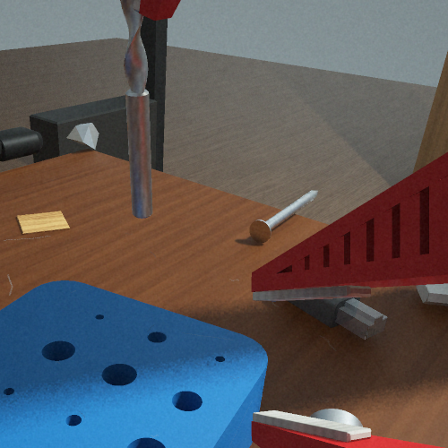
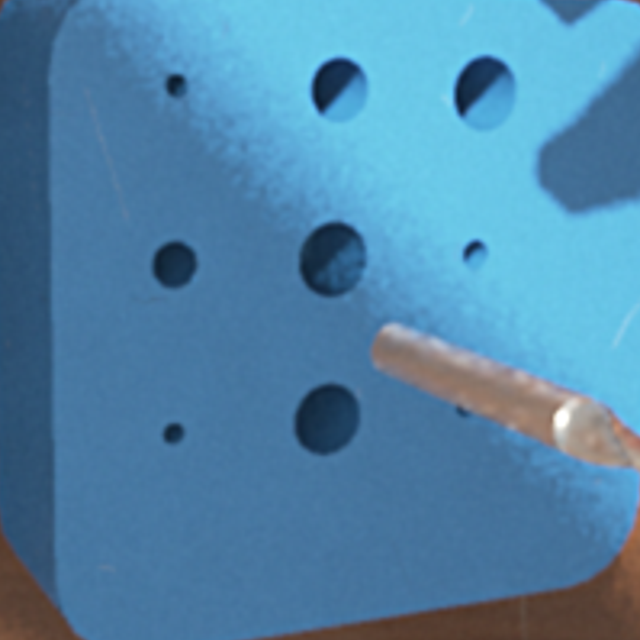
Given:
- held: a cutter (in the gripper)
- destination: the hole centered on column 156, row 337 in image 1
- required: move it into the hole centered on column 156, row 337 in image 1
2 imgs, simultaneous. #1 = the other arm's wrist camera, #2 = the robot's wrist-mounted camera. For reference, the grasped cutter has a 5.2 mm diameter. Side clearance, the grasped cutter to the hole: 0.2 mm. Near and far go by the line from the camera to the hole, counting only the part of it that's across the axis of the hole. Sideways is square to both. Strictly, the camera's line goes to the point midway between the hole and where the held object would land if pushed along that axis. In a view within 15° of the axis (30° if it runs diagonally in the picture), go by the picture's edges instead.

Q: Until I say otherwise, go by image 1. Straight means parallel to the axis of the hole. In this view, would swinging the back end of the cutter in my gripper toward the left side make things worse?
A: Yes
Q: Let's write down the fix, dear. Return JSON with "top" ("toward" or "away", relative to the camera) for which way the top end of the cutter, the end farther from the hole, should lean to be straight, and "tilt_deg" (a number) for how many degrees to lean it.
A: {"top": "away", "tilt_deg": 4.1}
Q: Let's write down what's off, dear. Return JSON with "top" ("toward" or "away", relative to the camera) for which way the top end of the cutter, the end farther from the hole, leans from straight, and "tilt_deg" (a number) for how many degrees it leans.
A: {"top": "toward", "tilt_deg": 4.1}
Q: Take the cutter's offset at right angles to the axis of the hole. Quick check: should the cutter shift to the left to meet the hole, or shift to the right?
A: It should shift to the right.
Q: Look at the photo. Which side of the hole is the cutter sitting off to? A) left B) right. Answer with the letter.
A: A
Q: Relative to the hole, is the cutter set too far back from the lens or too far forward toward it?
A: Too far forward toward the lens, 6 mm.
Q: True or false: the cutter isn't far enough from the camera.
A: True
